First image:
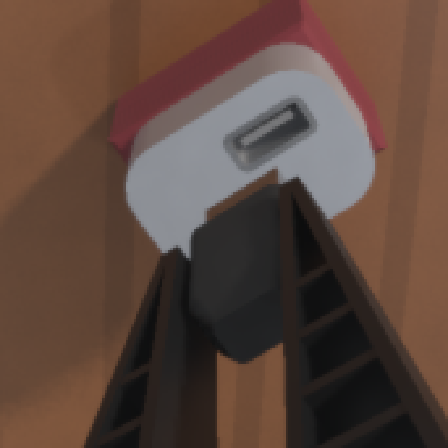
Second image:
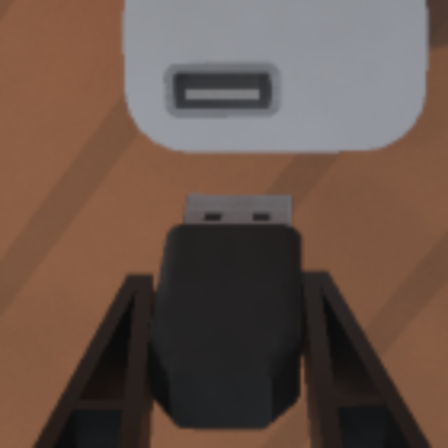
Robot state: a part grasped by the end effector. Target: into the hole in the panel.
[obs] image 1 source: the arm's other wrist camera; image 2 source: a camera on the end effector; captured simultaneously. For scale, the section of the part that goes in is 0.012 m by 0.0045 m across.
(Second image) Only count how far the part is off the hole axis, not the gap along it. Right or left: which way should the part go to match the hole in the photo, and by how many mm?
Left, 2.6 mm
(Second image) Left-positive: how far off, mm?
-2.6 mm
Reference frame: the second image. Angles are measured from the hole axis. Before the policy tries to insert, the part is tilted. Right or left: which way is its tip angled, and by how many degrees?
Right, 2 degrees
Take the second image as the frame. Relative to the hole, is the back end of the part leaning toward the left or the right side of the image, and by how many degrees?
Toward the left side, 2 degrees
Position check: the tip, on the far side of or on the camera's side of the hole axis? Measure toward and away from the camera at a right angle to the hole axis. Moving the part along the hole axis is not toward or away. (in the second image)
Far side
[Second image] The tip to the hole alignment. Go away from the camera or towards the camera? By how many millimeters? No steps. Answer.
3.3 mm towards
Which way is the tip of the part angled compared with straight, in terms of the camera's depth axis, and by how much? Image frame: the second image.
Toward the camera, 2°
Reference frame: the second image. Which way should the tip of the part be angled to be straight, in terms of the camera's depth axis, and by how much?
Away from the camera, 2°
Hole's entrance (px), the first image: (270, 134)
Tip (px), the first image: (248, 200)
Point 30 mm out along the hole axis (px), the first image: (276, 212)
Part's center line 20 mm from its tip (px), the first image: (253, 259)
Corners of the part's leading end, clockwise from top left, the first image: (204, 210), (276, 165), (293, 191), (221, 235)
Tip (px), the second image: (239, 211)
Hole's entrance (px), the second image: (222, 90)
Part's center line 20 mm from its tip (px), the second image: (231, 300)
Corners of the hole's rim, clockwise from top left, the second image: (172, 72), (271, 71), (271, 108), (173, 109)
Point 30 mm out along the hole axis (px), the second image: (217, 186)
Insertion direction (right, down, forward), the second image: [0.01, -0.31, 0.95]
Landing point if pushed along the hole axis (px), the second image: (241, 114)
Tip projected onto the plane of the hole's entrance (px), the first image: (245, 125)
